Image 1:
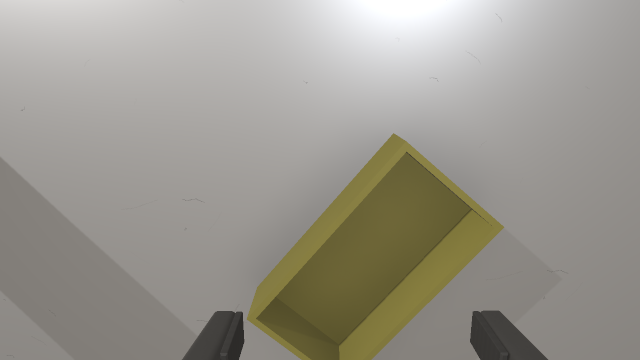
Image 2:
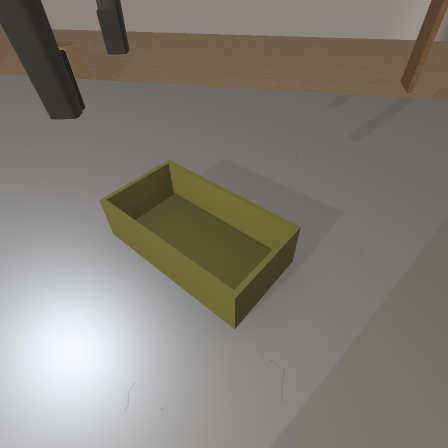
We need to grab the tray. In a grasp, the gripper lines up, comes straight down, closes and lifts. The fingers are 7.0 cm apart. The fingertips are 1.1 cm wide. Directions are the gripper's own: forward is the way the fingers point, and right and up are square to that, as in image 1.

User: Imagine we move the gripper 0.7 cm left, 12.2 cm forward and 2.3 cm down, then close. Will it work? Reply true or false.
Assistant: true

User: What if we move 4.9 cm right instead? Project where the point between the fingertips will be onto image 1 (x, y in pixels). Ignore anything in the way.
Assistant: (516, 326)

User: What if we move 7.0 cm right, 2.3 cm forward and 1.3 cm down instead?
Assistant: (539, 321)

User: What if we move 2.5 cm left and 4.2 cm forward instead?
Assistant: (288, 267)

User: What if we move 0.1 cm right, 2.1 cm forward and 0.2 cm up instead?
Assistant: (355, 287)
